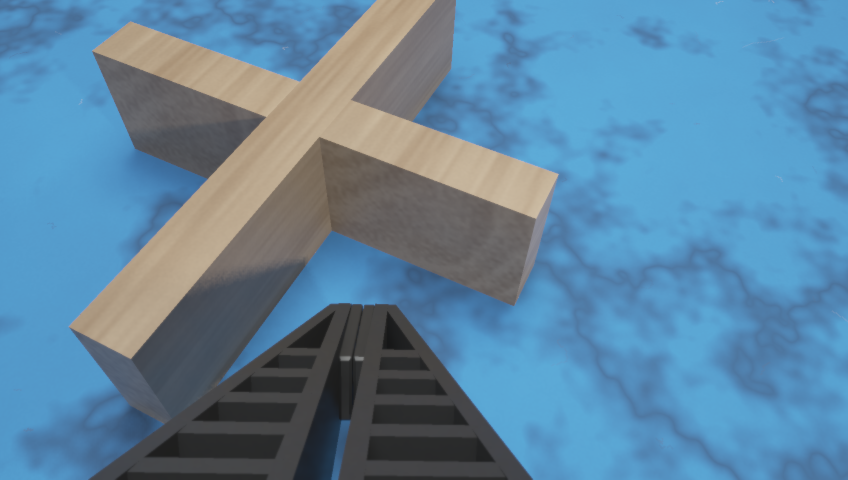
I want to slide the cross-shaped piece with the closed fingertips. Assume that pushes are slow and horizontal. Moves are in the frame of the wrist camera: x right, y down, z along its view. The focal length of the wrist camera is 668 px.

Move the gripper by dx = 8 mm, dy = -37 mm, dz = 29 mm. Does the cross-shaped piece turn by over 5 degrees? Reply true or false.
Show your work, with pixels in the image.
The push goes from (363, 331) to (402, 171).
In the image, it goes mostly up.
The center of mass is at (316, 159).
The push's line passes right of the center of mass.
Pushing up, right of the center of mass, turns it counterclockwise.
Answer: true
